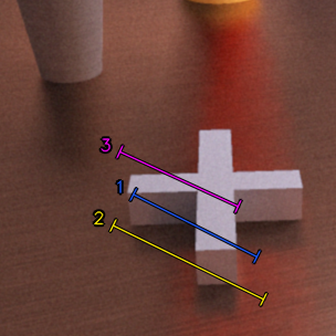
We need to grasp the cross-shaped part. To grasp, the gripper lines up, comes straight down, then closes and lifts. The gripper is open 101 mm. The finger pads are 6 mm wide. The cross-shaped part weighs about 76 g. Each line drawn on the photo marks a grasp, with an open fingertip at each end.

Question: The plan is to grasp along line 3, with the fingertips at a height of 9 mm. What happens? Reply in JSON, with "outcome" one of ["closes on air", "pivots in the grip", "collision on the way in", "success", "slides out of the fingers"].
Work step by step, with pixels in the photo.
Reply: Open fingertips: (119, 151) and (238, 206)
Way in: a finger hits the cross-shaped part at (240, 187).
Answer: {"outcome": "collision on the way in"}
